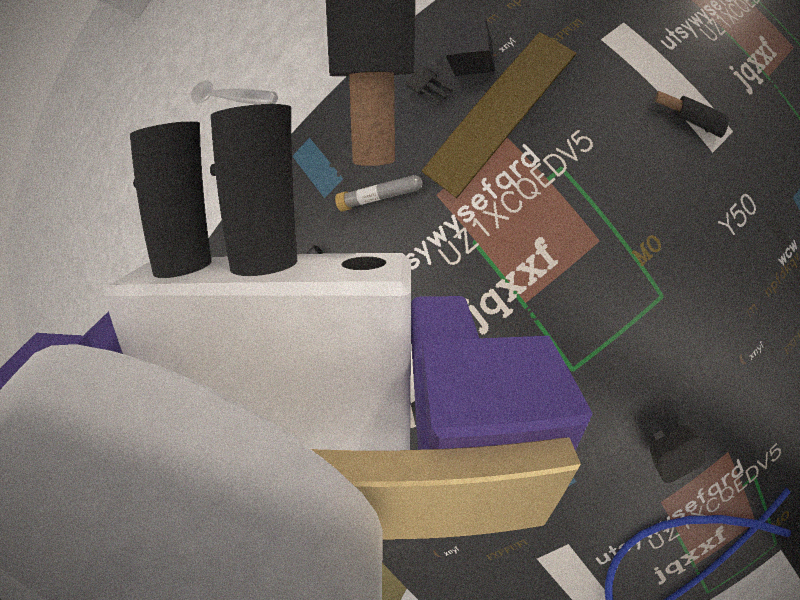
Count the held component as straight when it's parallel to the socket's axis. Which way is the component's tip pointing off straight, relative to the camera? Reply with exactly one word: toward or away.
away
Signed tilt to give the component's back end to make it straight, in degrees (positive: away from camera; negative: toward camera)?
+8°
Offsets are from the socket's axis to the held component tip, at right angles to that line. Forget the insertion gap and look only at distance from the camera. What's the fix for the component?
Move it away from the camera.
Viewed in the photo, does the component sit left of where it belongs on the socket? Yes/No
No
